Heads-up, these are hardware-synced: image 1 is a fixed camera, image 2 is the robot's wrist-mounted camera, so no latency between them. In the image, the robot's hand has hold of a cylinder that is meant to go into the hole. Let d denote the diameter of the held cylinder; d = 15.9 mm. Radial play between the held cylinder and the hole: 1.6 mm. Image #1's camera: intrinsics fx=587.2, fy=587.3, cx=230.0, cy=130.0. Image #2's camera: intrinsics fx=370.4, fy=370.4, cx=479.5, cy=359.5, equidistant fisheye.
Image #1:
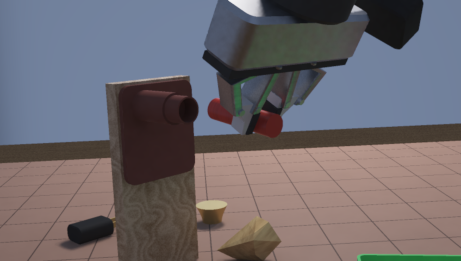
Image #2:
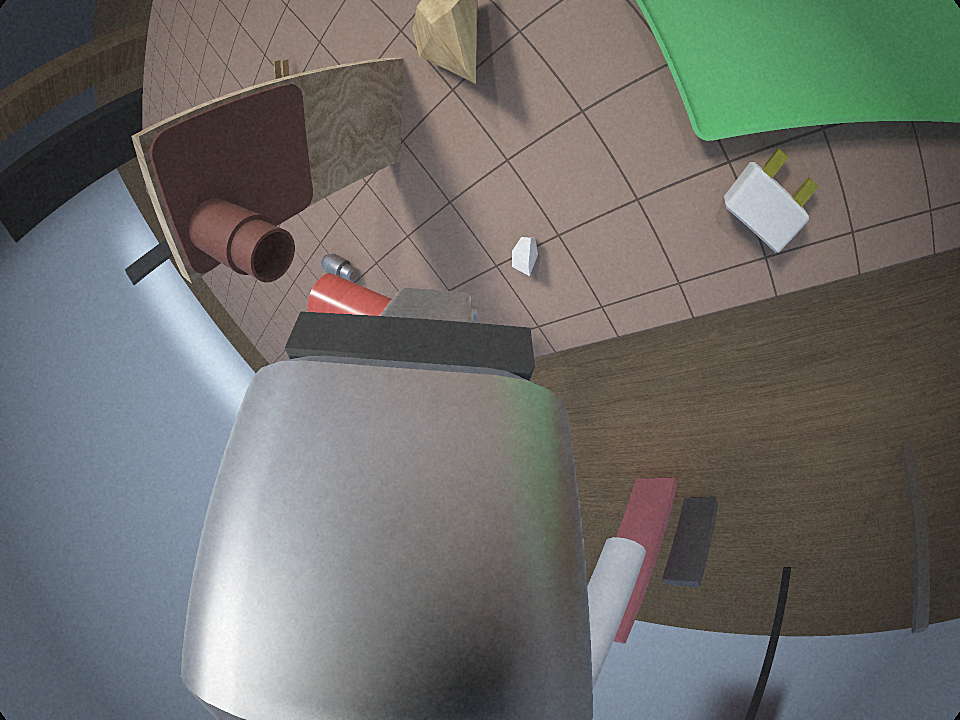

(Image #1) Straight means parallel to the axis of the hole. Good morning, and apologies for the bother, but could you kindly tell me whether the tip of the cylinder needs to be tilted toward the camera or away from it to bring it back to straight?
Toward
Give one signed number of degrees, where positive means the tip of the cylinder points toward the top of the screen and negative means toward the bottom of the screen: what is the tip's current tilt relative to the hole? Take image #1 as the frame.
7
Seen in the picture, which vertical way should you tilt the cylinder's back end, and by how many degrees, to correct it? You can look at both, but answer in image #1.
Up, 7°
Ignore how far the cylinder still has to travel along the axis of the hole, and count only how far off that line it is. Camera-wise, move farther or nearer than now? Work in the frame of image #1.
Farther
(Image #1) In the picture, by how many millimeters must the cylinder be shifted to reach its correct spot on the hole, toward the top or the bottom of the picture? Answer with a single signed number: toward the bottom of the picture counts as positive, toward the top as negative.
+3.4 mm
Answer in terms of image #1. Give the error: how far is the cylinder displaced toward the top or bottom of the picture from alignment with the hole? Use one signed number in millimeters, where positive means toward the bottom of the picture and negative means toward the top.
-3.4 mm
